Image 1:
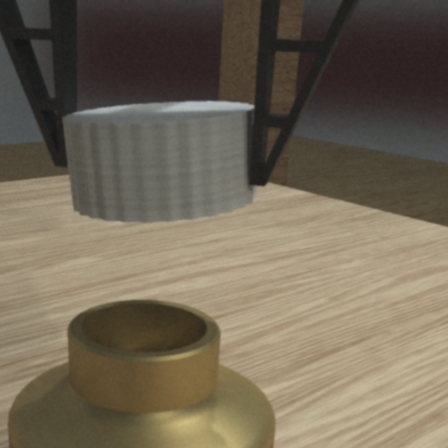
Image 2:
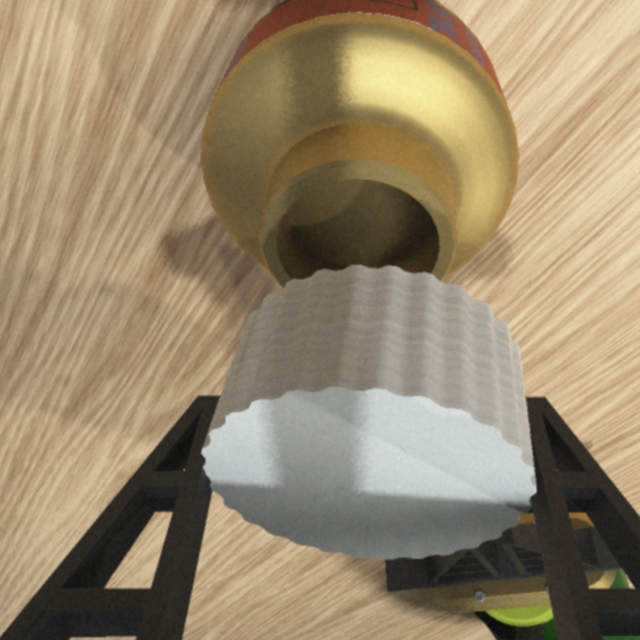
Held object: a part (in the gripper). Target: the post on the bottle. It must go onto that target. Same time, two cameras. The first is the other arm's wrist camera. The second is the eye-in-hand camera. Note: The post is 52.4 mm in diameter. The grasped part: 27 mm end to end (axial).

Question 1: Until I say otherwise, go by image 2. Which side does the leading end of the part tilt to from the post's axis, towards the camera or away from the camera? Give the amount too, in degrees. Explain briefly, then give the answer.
If it were straight, the part would be seen about 50° from end-on
It's seen about 51° from end-on
Its back end leans 51 - 50 = 1° away from the camera, so its leading end points towards the camera
Answer: towards, 1°

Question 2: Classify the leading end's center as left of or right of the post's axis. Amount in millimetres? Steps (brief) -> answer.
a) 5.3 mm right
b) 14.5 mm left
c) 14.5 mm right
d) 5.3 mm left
Leading end at (379, 370), post at (358, 249)
Gap along the axis ≈ 43.1 mm
Pushed straight on, it lands at (378, 242)
Its miss has a component of 20.3 px right
Scale that way ≈ 3.8 px/mm
Offset = 20.3 / 3.8 = 5.3 mm
Answer: a

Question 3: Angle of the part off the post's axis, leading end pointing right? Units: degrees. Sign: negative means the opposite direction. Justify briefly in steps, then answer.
Leading end at (379, 370)
20 mm back along its center line: (370, 455)
If it were straight, that would be at (379, 455)
The difference has a component of 9.4 px left
At about 5.47 px/mm, that's 9.4 / 5.47 = 1.7 mm
Its back end leans asin(1.7 / 20) = 5° that way, so its leading end points right
Answer: +5

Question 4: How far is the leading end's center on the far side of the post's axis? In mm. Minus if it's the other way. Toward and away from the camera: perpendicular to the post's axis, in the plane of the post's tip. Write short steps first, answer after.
Image 2: leading end at (379, 370), post at (358, 249)
Image 1: leading end at (164, 199), post at (144, 325)
Let g be the gap along the axis, d the offset away from image 2's camera, and s the offset to the right in image 2
s ≈ 5.3 mm
In image 2 it looks 24.9 mm out along the axis: 0.62 g + 0.78 d - 0.02 s = 24.9
In image 1 it looks 39.9 mm out along the axis: 0.92 g - 0.36 d - 0.13 s = 39.9
Solving: g = 43.2 mm, d = -2.3 mm
Answer: -2.3

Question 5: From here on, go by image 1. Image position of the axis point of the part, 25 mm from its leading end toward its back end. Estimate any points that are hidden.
(159, 116)

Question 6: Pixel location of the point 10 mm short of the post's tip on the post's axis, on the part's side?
(144, 298)

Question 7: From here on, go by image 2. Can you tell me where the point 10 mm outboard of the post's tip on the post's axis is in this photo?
(357, 274)

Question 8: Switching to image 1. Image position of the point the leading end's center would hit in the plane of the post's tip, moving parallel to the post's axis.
(161, 325)

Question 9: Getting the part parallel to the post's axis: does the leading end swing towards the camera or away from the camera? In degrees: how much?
away, 1°
